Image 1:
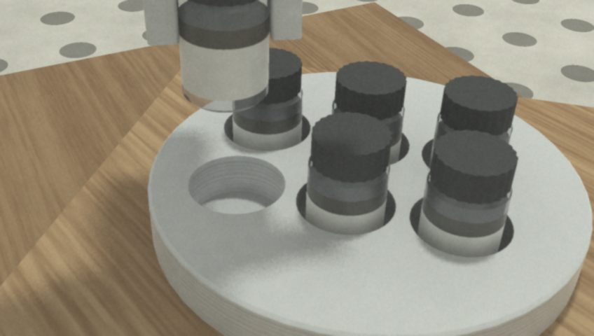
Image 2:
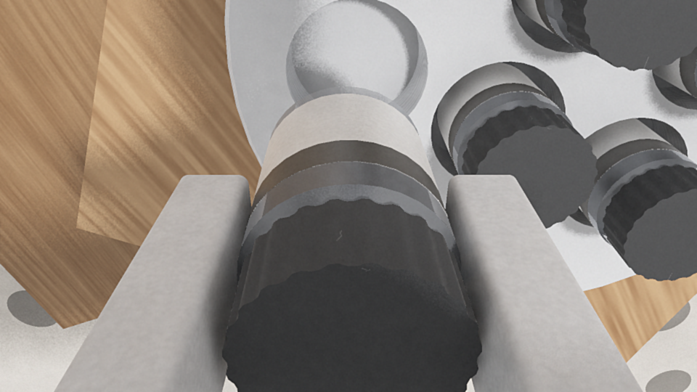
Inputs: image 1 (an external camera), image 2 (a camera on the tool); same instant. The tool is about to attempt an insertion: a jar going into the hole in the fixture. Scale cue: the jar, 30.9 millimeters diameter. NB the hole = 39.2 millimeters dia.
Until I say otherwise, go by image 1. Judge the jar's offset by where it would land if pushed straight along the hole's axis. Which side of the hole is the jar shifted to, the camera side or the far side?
The camera side, 4 mm.

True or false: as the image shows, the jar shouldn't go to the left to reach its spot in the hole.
True

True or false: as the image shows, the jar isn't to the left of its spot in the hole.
False
